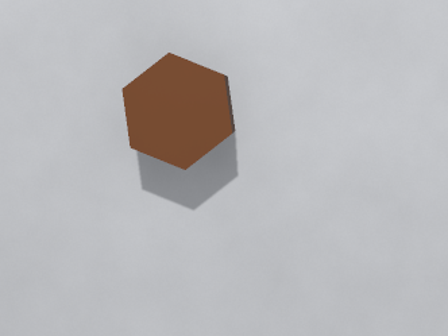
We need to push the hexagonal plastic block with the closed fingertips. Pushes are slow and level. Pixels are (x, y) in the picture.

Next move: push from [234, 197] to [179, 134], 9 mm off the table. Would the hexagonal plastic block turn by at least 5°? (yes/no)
yes
